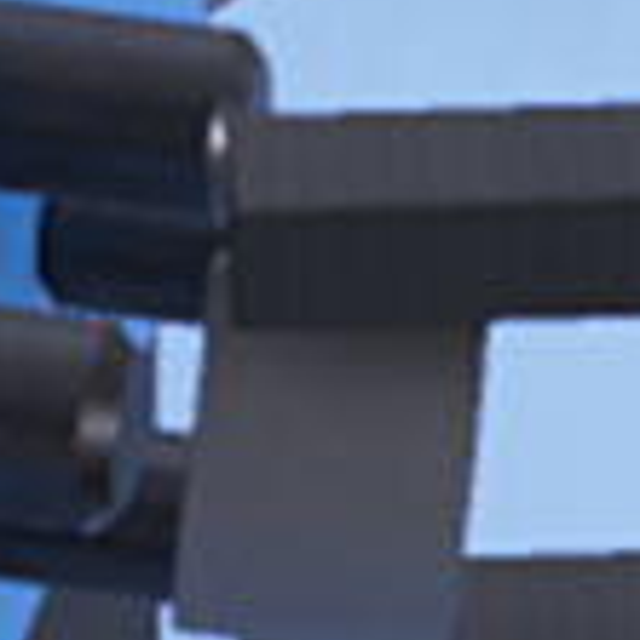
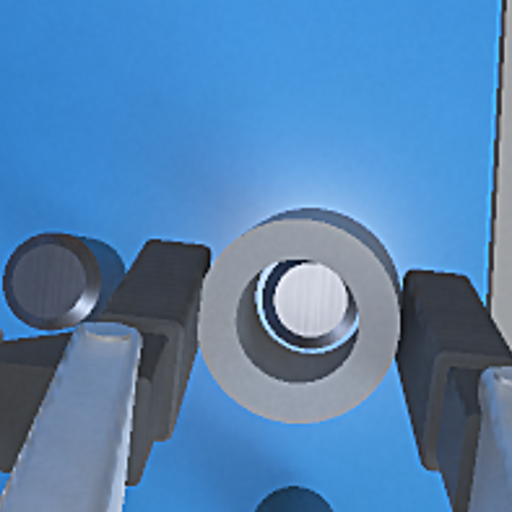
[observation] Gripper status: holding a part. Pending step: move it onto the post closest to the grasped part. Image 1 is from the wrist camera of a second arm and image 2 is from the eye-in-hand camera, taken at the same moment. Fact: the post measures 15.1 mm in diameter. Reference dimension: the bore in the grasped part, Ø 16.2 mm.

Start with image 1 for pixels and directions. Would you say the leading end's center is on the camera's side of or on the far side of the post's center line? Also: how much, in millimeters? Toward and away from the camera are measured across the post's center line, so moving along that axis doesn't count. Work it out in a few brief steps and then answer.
Leading end at [192, 443], post at [131, 430]
Gap along the axis ≈ 4.4 mm
Pushed straight on, it lands at [130, 434]
Its miss has a component of 0.6 px towards the camera
Scale that way ≈ 2.9 px/mm
Offset = 0.6 / 2.9 = 0.2 mm
Final answer: camera's side, 0.2 mm
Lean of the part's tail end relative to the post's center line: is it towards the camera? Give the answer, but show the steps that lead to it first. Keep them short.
If it were straight, the part would be seen about 79° from end-on
It's seen about 89° from end-on
Its tail end leans 89 - 79 = 10° away from the camera, so its leading end points towards the camera
Final answer: no
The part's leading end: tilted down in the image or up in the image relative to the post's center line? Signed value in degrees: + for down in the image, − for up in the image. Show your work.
Leading end at [192, 443]
10 mm back along its center line: [336, 459]
If it were straight, that would be at [334, 463]
The difference has a component of 3.6 px up in the image
At about 14.37 px/mm, that's 3.6 / 14.37 = 0.3 mm
Its tail end leans asin(0.3 / 10) = 2° that way, so its leading end points down in the image
Final answer: 2
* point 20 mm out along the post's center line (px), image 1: [413, 471]
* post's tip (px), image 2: [310, 299]
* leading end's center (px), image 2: [310, 298]
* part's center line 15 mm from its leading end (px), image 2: [300, 316]
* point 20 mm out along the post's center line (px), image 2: [310, 302]
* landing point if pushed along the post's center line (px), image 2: [310, 297]
